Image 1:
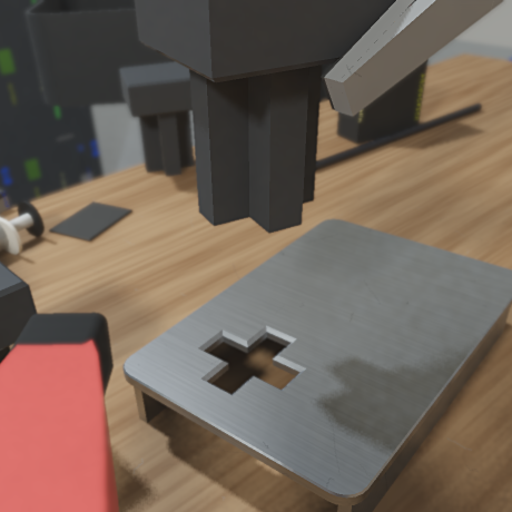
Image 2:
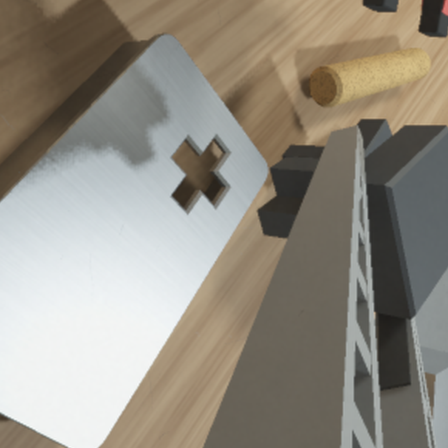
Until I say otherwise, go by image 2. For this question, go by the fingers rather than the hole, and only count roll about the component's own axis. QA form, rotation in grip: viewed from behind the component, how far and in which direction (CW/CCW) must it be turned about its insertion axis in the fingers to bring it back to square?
11° CCW
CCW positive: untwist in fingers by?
+11°
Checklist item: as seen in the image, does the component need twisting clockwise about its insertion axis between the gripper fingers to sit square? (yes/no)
No
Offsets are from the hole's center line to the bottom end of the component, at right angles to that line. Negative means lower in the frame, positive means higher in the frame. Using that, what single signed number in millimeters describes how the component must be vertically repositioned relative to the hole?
+6.0 mm
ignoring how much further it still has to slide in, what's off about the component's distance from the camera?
it's too close
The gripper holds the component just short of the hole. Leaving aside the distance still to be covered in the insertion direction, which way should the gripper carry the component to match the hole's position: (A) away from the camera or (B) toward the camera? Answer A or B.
A
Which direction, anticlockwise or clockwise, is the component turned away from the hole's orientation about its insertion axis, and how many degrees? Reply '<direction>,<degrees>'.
clockwise,24
